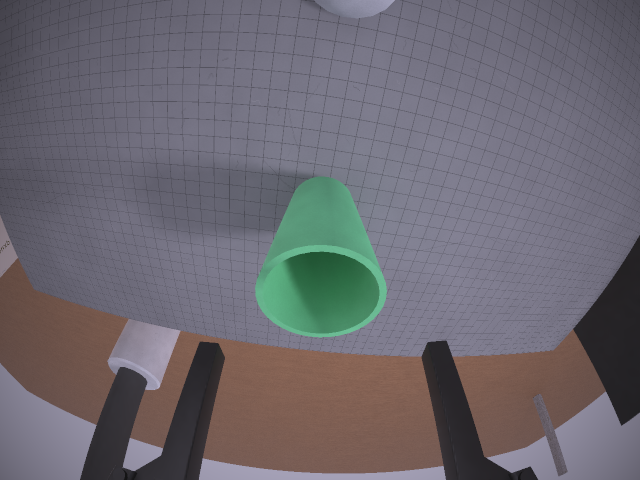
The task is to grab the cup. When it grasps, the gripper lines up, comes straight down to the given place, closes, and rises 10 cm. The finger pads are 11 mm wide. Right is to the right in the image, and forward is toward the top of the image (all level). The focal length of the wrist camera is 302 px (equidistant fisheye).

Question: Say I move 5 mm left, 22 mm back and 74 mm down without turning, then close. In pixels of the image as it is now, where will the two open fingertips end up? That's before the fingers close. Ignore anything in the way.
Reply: [252, 268] and [379, 267]

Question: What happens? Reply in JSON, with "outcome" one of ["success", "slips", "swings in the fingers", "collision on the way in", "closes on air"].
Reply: {"outcome": "success"}

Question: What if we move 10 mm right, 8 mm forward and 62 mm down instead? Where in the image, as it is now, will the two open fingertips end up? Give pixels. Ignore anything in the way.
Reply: [266, 240] and [416, 238]

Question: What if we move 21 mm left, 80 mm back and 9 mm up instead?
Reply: [219, 432] and [351, 439]
